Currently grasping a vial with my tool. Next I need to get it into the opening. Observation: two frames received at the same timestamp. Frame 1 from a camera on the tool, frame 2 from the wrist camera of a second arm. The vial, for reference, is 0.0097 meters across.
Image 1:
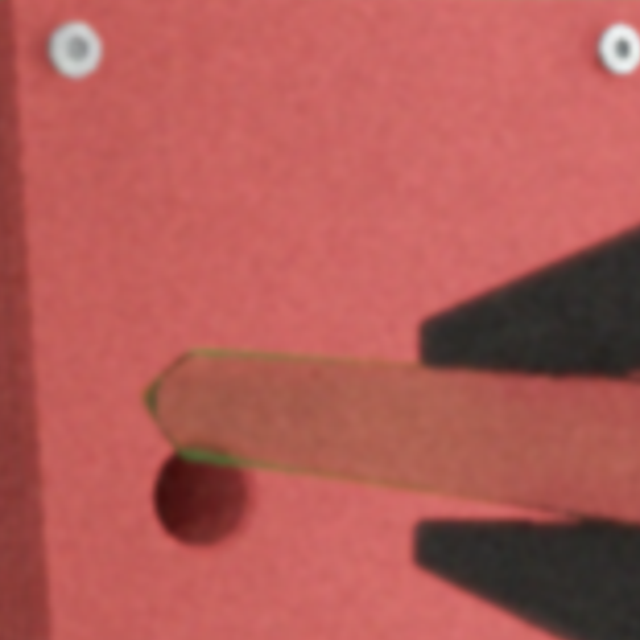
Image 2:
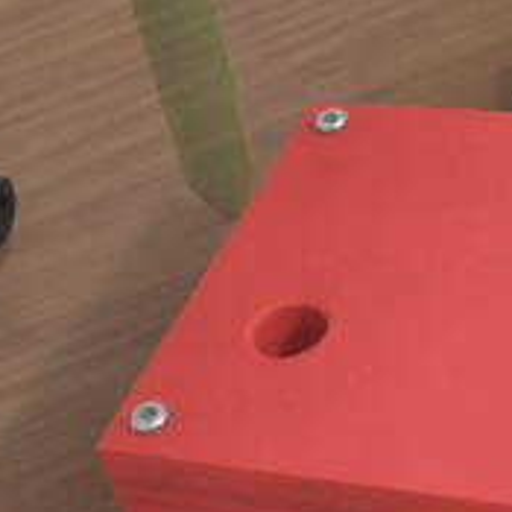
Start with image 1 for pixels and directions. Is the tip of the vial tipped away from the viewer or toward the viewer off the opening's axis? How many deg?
toward, 5 degrees
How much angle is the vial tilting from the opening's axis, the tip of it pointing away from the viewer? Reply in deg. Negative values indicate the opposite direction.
-5
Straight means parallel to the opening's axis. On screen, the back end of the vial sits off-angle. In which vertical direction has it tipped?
Down
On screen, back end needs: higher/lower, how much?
Higher, 3°
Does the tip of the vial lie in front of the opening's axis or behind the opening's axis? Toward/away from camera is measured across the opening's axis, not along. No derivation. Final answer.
in front
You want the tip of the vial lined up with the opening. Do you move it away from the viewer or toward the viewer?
away
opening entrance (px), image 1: (203, 495)
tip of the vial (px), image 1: (151, 397)
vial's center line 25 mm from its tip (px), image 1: (314, 415)
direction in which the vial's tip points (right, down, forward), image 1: [-0.47, -0.08, 0.88]
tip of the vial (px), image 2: (233, 215)
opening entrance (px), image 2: (287, 327)
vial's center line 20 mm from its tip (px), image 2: (201, 105)
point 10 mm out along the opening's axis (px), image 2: (269, 270)
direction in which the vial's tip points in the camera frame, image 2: [0.17, 0.73, 0.66]
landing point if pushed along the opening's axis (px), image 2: (252, 271)
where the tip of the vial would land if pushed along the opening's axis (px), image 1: (104, 398)
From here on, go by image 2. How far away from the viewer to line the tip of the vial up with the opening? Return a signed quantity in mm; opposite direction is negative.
-14.0
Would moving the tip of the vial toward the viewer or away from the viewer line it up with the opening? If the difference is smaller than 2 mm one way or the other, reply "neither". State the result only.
toward
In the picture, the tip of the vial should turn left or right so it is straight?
right
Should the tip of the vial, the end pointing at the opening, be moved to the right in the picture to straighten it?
Yes
